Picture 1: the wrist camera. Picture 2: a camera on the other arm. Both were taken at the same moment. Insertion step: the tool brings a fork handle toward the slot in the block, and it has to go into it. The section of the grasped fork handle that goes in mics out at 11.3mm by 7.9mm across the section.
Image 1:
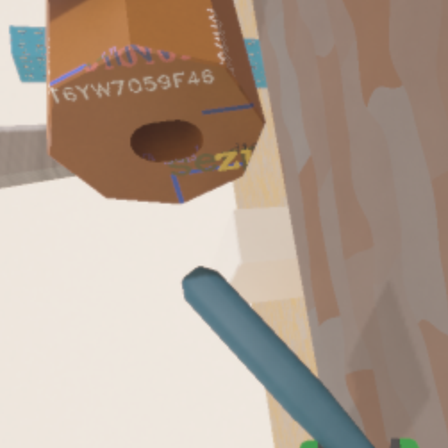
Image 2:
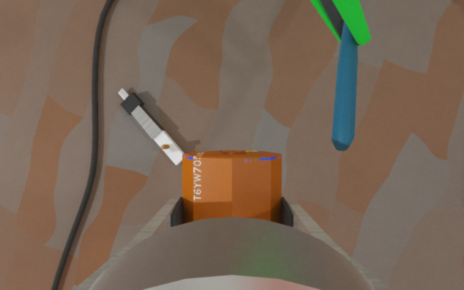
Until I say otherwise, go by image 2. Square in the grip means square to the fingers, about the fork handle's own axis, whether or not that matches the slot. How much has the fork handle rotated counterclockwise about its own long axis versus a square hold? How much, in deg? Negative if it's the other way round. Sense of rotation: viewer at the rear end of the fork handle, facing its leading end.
-10

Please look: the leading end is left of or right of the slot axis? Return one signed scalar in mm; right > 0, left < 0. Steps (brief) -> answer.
Leading end at (342, 147), slot at (234, 153)
Gap along the axis ≈ 2.7 mm
Pushed straight in, it lands at (342, 153)
Its miss has a component of 108.0 px right
Scale that way ≈ 2.44 px/mm
Offset = 108.0 / 2.44 = 44.3 mm
Answer: +44.3

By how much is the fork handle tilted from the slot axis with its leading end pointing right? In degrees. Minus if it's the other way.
-7

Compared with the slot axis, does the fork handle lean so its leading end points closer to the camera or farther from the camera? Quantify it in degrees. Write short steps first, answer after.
If it were straight, the fork handle would be seen about 87° from end-on
It's seen about 119° from end-on
Its rear end leans 119 - 87 = 32° farther from the camera, so its leading end points closer to the camera
Answer: Closer, 32 degrees
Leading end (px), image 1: (191, 274)
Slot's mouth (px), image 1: (167, 141)
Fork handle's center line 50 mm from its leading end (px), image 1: (323, 417)
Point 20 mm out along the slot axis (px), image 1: (179, 222)
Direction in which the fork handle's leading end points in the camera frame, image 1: [-0.69, -0.71, 0.14]
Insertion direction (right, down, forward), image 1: [-0.26, -0.85, 0.47]
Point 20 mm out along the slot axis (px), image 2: (234, 105)
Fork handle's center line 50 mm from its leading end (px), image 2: (348, 54)
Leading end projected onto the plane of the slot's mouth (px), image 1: (190, 266)

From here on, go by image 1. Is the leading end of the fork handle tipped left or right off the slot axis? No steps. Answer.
Left

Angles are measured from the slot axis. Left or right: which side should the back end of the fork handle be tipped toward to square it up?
Left
